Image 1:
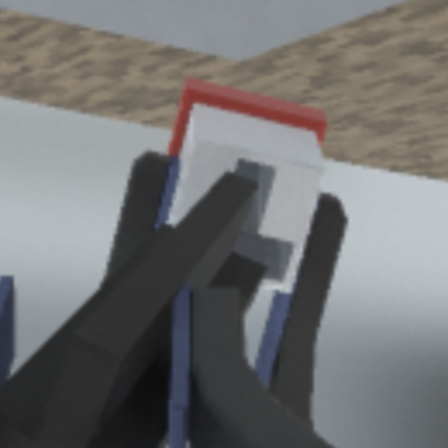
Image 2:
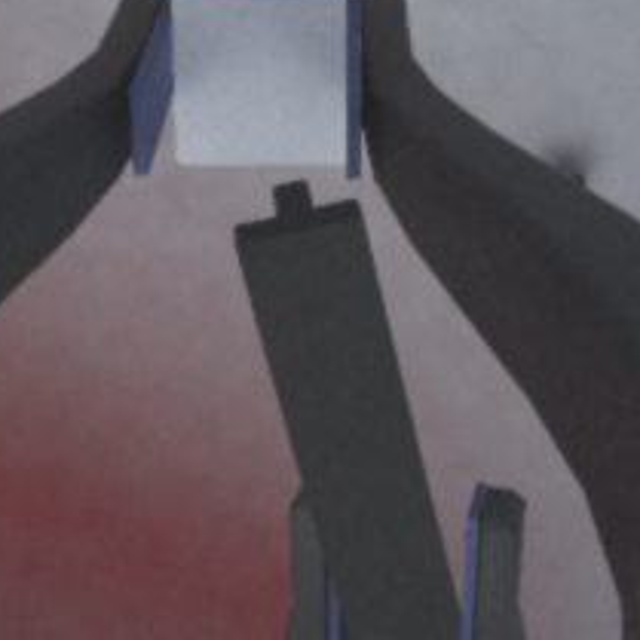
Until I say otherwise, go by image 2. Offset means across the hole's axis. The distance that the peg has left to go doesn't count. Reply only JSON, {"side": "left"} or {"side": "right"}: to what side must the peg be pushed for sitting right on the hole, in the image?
{"side": "left"}
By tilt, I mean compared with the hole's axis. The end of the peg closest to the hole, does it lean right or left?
It leans left.
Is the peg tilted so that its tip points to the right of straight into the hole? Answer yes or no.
no
